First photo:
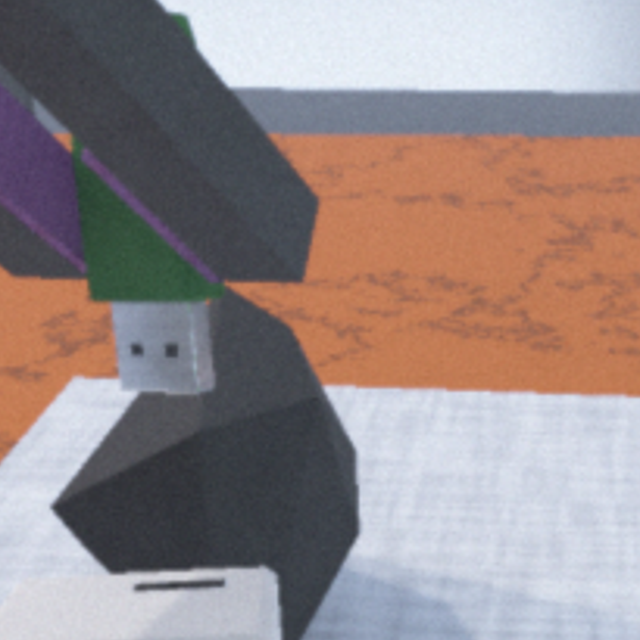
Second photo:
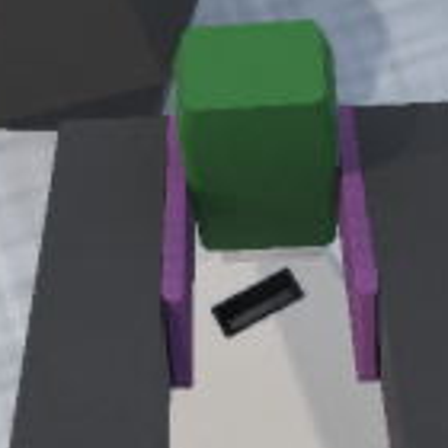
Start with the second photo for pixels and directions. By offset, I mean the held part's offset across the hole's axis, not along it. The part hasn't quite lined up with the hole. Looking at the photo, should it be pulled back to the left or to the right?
It should be pulled back to the left.
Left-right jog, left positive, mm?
2.2 mm
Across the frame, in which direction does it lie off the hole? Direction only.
right
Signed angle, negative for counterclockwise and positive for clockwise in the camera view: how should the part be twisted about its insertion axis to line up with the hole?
-27°
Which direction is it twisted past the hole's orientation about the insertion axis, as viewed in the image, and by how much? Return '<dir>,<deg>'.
clockwise,27
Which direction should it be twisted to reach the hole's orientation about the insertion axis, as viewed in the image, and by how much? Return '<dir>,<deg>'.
counterclockwise,27
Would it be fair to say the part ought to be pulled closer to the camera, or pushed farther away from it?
pushed
